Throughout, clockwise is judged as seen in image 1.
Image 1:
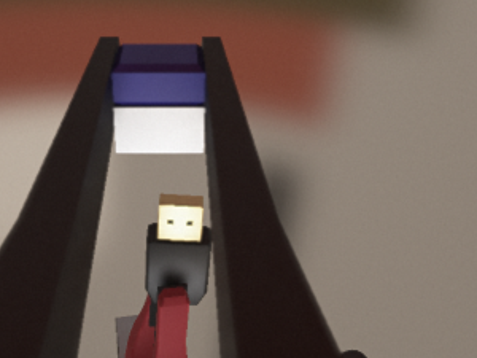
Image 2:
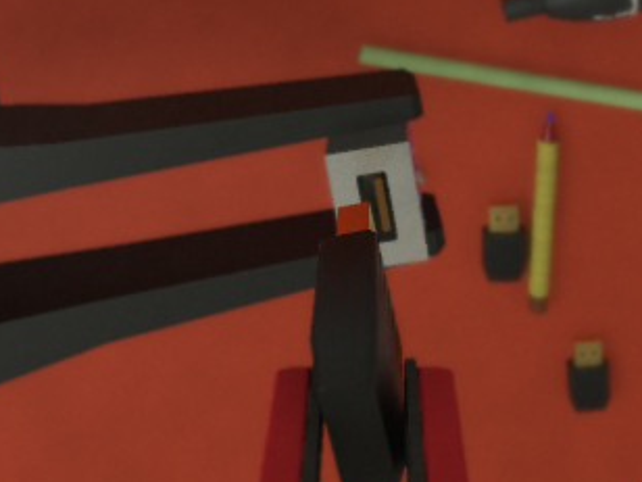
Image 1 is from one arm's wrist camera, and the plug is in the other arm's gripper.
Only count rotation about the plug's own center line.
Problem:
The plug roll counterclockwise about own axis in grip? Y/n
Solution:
no

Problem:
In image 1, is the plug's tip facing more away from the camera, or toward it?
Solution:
toward
